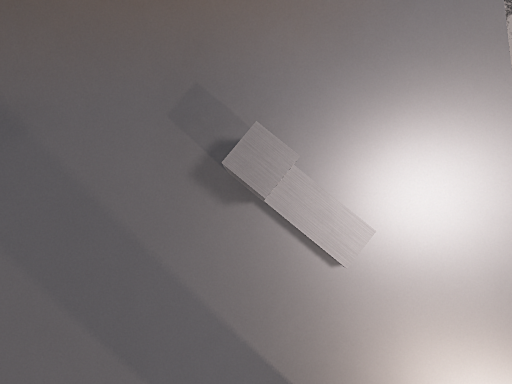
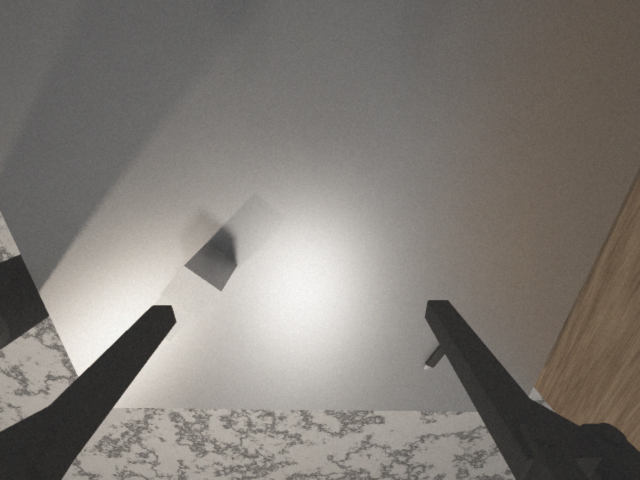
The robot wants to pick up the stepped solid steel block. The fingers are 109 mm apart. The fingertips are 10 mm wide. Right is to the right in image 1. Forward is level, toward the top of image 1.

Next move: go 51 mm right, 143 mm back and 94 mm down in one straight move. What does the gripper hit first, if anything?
Nothing
